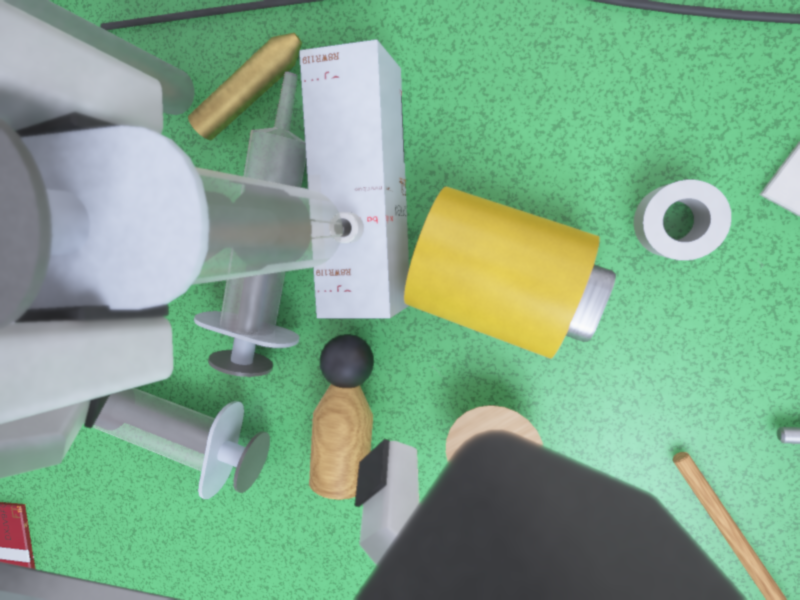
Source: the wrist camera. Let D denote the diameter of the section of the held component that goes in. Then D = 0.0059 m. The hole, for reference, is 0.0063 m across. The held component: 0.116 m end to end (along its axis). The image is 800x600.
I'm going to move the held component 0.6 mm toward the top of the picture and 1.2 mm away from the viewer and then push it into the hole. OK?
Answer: Not yet. That move goes the wrong way. Shift the held component 0.6 mm toward the top of the picture and 1.2 mm toward the viewer. Then slide it straight in.
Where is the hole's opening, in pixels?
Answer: (342,227)
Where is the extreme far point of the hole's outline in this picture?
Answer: (333,227)
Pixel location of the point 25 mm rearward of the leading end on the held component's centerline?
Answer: (303,228)
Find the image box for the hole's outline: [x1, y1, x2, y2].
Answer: [333, 218, 352, 237]
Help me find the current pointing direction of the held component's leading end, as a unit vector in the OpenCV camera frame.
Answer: [0.26, -0.12, 0.96]
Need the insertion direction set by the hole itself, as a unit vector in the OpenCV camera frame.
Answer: [0.24, -0.14, 0.96]
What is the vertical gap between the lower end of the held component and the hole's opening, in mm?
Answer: 2.3
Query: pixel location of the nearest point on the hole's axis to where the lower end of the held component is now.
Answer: (340,227)
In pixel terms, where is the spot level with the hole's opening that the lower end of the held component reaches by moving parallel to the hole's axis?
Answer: (339,229)
